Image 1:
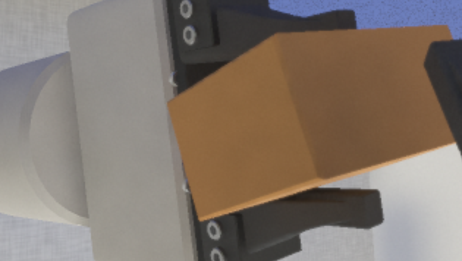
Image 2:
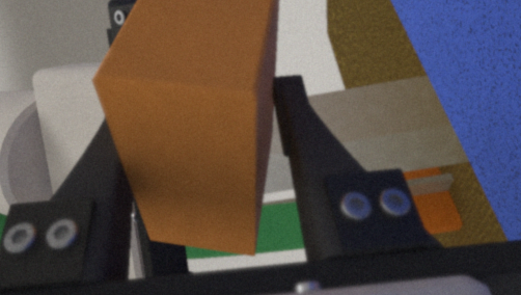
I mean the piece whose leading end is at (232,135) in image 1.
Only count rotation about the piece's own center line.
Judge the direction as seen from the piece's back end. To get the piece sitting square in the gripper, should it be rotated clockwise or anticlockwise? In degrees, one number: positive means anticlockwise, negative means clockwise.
15
